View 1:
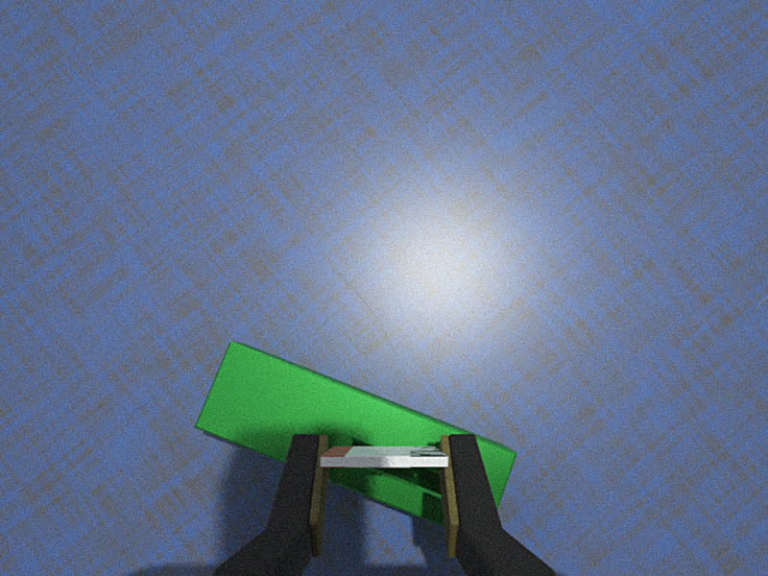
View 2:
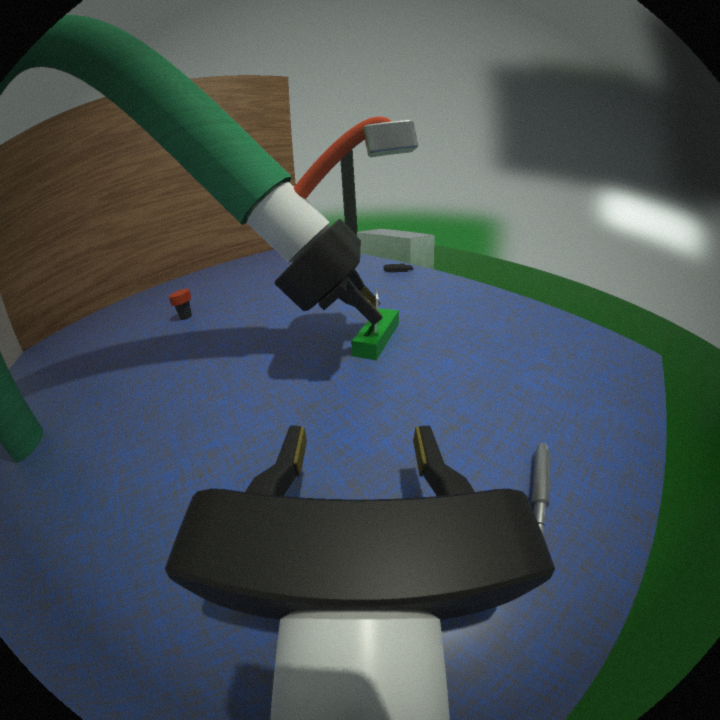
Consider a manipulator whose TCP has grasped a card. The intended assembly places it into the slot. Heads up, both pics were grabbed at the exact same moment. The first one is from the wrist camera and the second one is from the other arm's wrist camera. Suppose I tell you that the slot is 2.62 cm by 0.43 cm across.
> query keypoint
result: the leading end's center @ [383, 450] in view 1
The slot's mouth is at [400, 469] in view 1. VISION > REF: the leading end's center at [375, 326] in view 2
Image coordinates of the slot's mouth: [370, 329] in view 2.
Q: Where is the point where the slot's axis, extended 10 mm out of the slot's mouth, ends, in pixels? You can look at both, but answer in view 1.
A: [402, 476]
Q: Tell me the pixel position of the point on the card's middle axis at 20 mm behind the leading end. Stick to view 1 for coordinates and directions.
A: [383, 457]
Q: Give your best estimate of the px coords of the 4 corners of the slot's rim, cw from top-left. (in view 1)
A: [353, 440], [455, 481], [449, 498], [346, 457]
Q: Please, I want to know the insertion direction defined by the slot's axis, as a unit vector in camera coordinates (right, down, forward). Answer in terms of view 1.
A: [0.00, 0.13, 0.99]
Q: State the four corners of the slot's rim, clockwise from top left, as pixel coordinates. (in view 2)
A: [373, 323], [377, 323], [367, 336], [363, 335]
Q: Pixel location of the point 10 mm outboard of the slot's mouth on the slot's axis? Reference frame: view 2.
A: [370, 319]
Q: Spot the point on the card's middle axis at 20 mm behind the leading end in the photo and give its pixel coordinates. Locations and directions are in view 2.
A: [376, 306]
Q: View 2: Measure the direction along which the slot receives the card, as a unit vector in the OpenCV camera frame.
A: [0.06, 0.84, 0.54]
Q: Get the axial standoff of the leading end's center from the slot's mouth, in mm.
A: 0.2
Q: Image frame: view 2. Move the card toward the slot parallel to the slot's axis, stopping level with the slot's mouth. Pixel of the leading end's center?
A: [375, 327]
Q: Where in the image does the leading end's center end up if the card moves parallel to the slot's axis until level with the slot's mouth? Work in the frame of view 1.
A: [384, 450]
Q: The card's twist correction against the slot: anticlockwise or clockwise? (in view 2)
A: The twist correction is clockwise.
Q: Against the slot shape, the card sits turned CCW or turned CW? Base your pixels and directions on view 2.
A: CCW
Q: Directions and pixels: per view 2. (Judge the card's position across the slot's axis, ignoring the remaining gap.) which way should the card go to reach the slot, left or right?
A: left
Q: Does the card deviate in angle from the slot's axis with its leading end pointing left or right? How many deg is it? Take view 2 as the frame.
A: 4° left
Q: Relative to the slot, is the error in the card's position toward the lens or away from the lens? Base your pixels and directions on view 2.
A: Away from the lens
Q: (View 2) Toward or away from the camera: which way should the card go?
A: Toward the camera
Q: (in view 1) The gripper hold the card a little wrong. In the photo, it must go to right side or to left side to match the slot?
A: Right side
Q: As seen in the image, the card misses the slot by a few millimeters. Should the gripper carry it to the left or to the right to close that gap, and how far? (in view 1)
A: To the right, 4.0 mm
